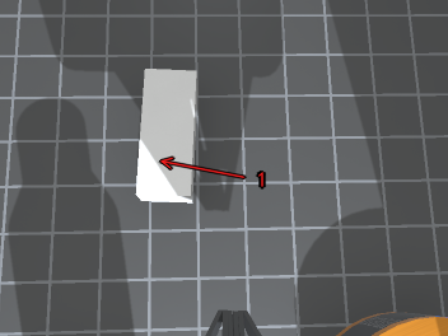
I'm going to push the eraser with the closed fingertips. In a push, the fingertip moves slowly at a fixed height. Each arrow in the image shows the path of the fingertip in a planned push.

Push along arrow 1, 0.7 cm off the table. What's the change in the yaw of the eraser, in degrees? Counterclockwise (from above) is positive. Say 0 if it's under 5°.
-31
